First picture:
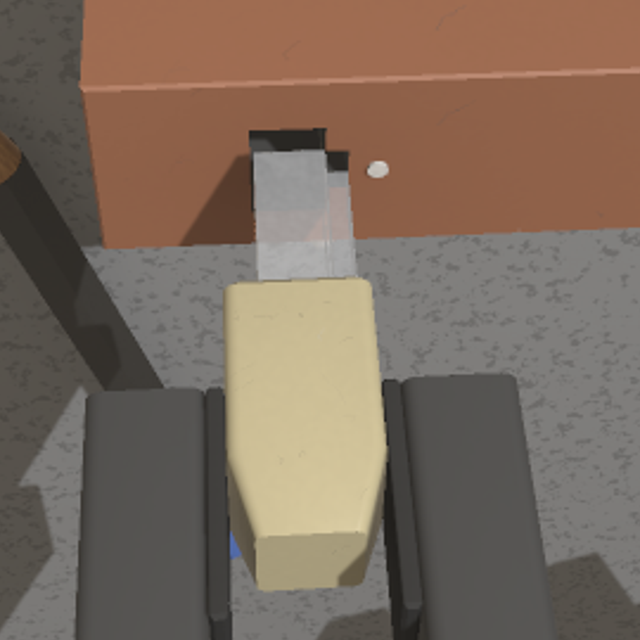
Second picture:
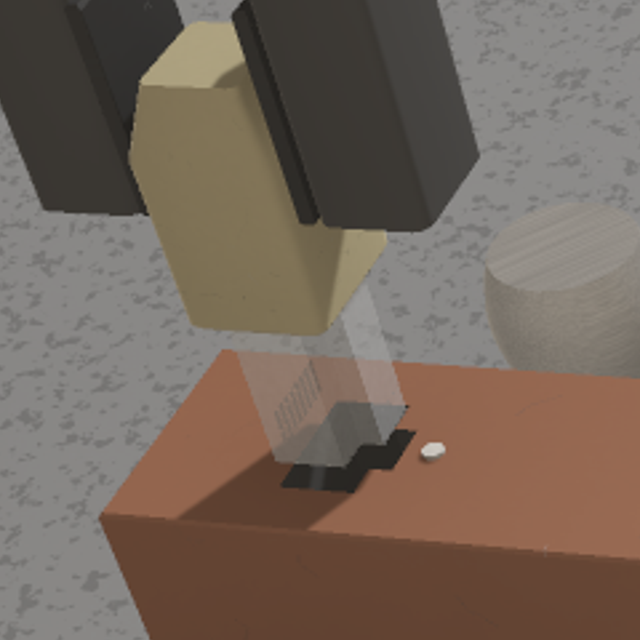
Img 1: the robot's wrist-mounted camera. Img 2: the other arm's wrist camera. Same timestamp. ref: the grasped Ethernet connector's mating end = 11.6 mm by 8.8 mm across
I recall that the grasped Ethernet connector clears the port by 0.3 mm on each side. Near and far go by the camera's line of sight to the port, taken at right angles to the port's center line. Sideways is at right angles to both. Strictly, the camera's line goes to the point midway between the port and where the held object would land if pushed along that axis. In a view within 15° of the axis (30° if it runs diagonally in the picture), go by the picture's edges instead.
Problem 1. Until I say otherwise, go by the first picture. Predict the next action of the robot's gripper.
It's lined up and straight, so guide it straight in.
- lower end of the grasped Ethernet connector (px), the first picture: [289, 188]
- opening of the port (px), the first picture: [288, 171]
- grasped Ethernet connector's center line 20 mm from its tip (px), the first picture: [299, 370]
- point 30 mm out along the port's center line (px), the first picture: [303, 451]
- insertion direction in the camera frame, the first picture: [-0.07, -0.73, 0.68]
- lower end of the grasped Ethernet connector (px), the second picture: [339, 424]
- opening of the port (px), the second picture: [345, 445]
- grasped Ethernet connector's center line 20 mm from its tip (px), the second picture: [275, 237]
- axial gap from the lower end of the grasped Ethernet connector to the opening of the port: 2 mm
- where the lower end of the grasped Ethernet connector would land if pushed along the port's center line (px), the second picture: [345, 444]
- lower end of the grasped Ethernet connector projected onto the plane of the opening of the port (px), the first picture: [288, 170]
